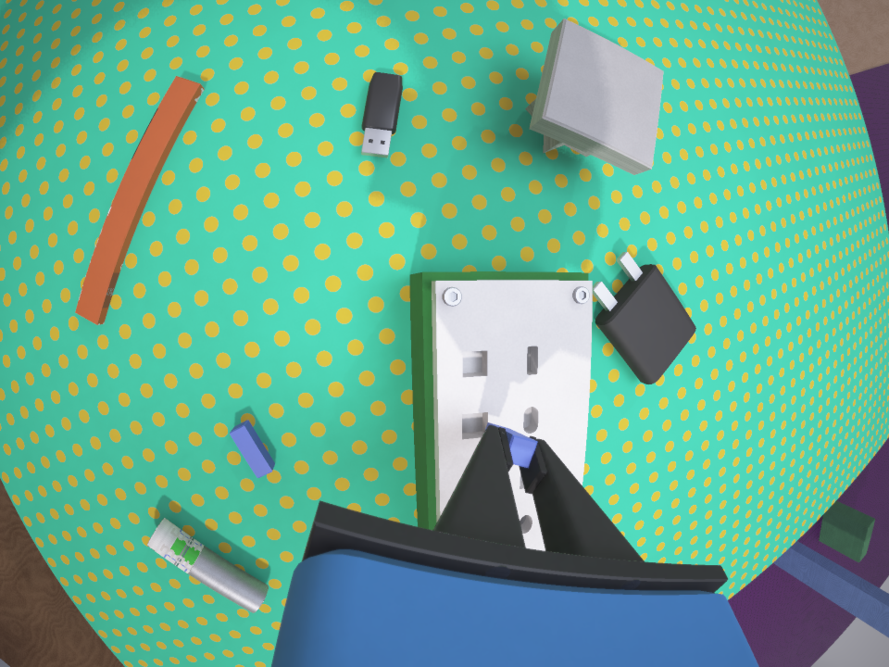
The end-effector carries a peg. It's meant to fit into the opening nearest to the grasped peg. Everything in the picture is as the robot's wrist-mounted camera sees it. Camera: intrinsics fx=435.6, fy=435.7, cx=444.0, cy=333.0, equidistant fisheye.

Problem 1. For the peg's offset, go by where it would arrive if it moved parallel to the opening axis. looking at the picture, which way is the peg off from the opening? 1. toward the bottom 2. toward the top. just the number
1

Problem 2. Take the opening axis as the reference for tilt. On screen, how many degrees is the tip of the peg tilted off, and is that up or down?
9°, down

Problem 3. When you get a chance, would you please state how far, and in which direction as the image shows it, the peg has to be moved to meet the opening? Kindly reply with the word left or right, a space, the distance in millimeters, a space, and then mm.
left 4.5 mm

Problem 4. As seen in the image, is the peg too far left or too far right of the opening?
Too far right

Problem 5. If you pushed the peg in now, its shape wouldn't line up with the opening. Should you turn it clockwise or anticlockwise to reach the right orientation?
Turn it anticlockwise.
